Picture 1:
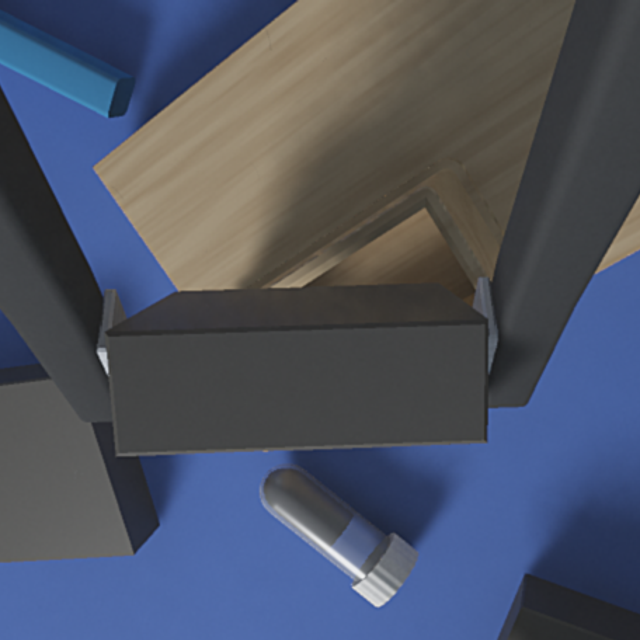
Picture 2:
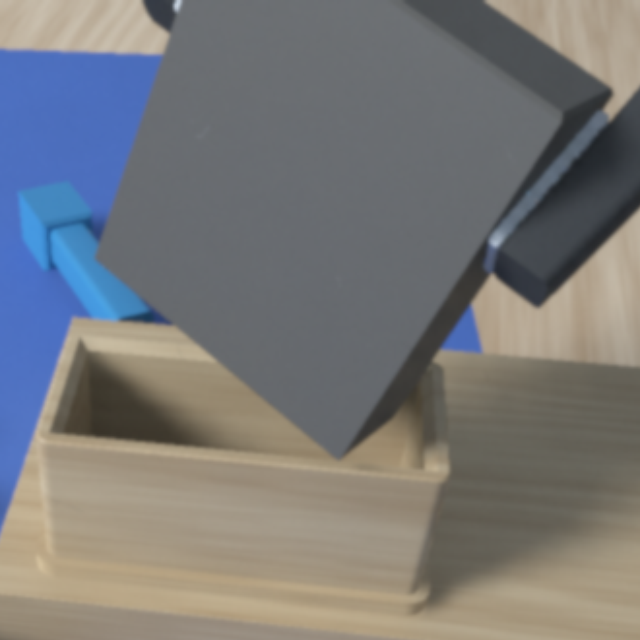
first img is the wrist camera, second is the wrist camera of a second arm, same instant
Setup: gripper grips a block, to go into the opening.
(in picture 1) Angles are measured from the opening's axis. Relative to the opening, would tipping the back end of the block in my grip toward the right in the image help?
No
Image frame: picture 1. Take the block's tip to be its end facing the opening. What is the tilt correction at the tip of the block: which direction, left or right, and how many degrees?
Right, 15.5°
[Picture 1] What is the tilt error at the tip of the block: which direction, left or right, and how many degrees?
Left, 15.5°
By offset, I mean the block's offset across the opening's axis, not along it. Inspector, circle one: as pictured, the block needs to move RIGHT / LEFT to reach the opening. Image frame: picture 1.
Right
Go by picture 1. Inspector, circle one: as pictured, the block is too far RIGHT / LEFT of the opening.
Left
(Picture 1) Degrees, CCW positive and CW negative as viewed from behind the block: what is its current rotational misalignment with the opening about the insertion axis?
-31.6°
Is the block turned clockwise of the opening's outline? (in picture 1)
Yes.
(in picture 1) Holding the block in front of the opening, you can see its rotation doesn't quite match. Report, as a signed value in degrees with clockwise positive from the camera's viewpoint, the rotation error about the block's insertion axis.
+31.6 degrees
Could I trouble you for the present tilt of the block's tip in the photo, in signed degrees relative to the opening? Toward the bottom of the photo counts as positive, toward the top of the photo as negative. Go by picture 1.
+9.6°
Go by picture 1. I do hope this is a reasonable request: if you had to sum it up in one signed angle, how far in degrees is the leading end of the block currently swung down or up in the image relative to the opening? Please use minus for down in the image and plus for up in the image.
-9.6°
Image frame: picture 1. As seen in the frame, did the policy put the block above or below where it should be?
Above
